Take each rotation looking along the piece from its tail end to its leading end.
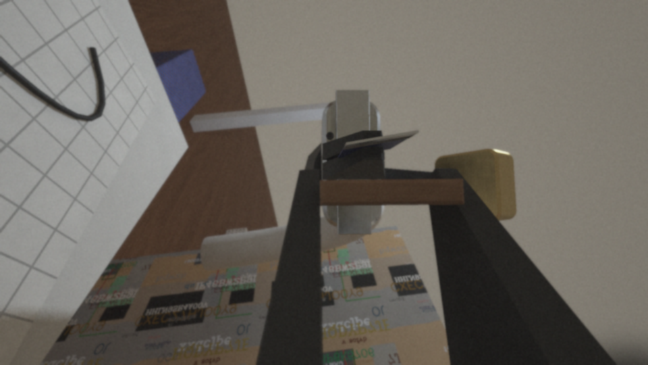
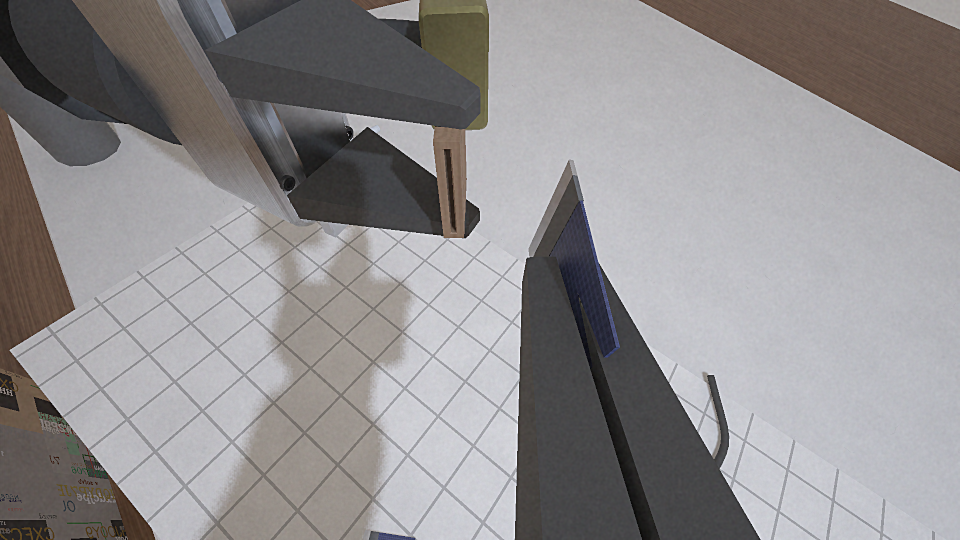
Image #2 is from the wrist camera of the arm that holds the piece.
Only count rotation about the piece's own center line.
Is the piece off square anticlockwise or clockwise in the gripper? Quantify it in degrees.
10 degrees clockwise
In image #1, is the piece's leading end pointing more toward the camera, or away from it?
Toward
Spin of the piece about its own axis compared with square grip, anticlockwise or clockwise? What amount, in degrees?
10 degrees clockwise
